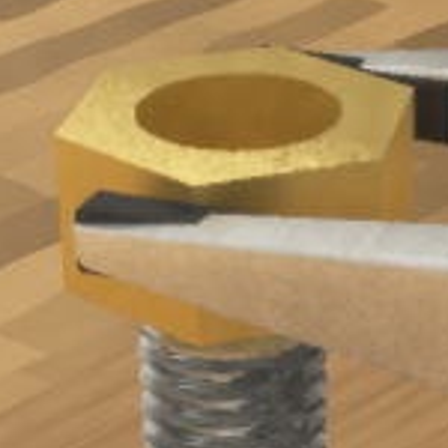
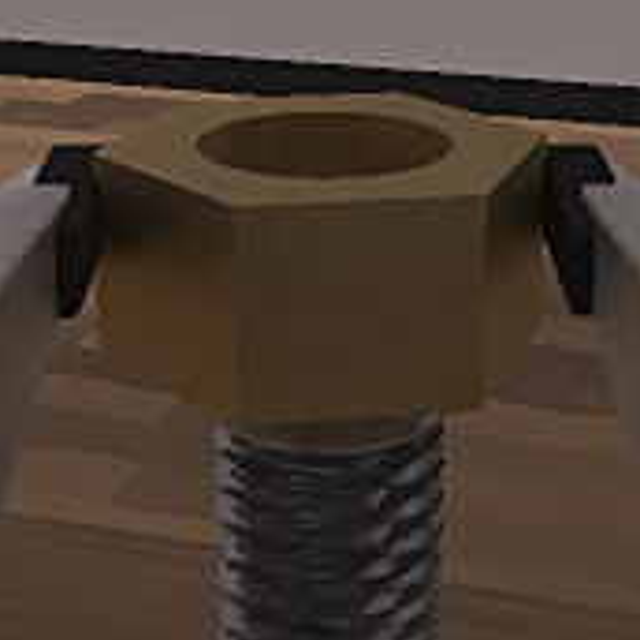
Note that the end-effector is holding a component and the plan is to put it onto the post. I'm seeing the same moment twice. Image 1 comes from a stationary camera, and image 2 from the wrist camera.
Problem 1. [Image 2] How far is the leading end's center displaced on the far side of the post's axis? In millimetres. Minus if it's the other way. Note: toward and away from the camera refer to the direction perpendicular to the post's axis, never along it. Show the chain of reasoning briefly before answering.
Image 2: leading end at [324, 342], post at [329, 393]
Image 1: leading end at [242, 265], post at [232, 306]
Let g be the gap along the axis, d the offset away from image 2's camera, and s the offset to the right in image 2
s ≈ -0.4 mm
In image 2 it looks 5.0 mm out along the axis: 0.92 g + 0.39 d = 5.0
In image 1 it looks 1.4 mm across the axis (right is positive): -0.92 d + 0.4 s = 1.4
Solving: g = 6.2 mm, d = -1.7 mm
Final answer: -1.7

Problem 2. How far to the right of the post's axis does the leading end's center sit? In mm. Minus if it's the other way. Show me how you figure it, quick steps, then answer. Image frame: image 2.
Leading end at [324, 342], post at [329, 393]
Gap along the axis ≈ 6.1 mm
Pushed straight on, it lands at [324, 400]
Its miss has a component of 4.2 px to the left
Scale that way ≈ 9.95 px/mm
Offset = 4.2 / 9.95 = 0.4 mm
Final answer: -0.4
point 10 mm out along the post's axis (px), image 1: [230, 233]
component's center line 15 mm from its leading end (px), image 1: [239, 152]
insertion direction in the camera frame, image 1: [-0.01, 0.90, 0.45]
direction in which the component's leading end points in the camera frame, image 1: [-0.01, 0.90, 0.45]
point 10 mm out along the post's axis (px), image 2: [329, 299]
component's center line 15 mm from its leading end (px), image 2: [324, 196]
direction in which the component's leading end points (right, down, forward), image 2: [0.00, 0.97, 0.26]
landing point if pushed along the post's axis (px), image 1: [243, 310]
